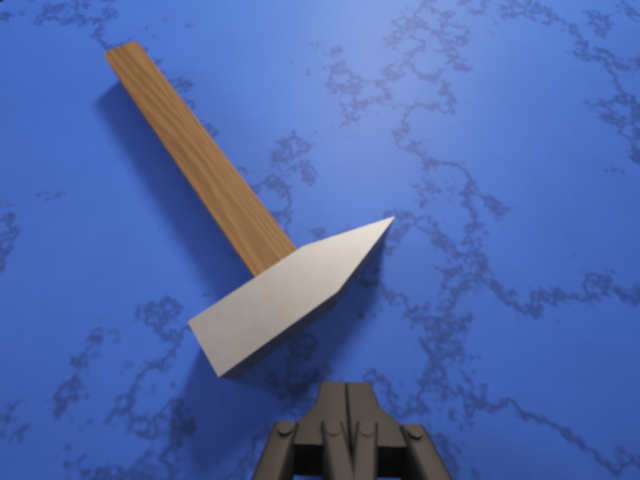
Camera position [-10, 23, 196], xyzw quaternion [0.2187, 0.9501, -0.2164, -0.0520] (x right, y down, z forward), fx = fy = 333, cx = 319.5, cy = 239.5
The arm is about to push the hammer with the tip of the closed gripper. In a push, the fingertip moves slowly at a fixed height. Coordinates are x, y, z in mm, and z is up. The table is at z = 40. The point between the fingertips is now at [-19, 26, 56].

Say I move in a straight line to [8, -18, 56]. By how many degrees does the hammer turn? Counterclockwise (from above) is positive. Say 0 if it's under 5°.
-27

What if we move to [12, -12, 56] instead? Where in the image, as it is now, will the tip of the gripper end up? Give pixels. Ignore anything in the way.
[233, 340]

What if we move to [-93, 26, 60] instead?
[504, 309]

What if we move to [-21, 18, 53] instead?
[338, 373]

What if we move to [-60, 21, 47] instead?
[421, 339]

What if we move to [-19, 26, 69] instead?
[347, 396]
